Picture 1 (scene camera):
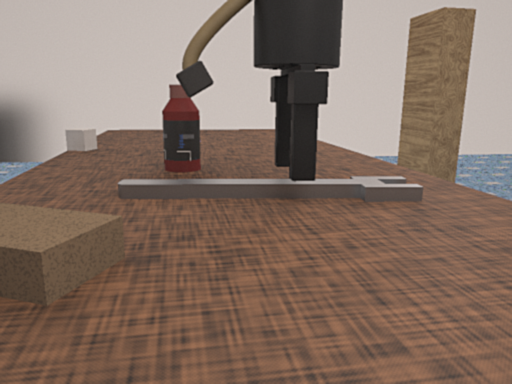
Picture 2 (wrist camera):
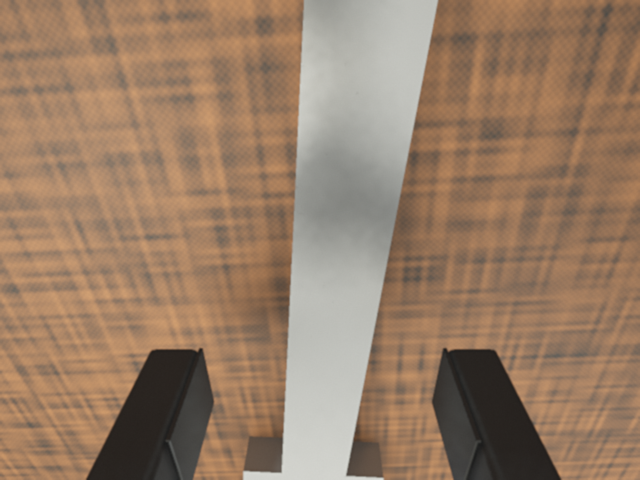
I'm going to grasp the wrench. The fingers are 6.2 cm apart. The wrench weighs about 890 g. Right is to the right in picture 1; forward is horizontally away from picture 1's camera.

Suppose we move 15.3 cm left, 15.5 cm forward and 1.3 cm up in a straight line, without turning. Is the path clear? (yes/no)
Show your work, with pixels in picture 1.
Path of the gripper's tip: (292, 172) to (169, 141)
Height above the table: 2.4 cm to 3.7 cm
After 13.7 cm, a finger hits the bottle at (198, 126).
Answer: no
